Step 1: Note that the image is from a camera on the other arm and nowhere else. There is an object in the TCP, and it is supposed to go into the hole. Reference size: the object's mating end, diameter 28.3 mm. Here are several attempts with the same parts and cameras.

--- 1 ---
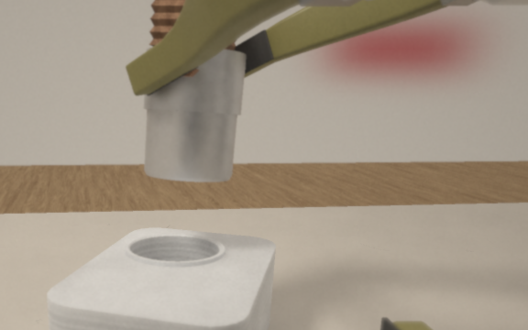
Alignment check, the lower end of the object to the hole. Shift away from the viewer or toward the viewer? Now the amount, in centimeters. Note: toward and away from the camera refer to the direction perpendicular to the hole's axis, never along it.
toward, 0.42 cm

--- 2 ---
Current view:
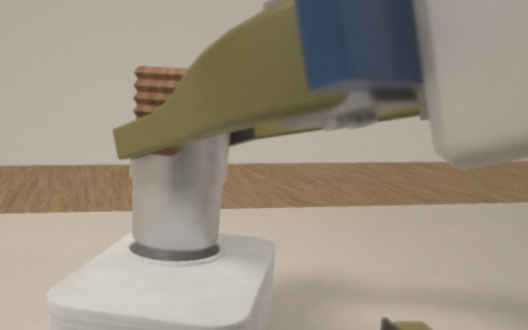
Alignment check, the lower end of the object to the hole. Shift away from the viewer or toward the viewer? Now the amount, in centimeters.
toward, 0.03 cm
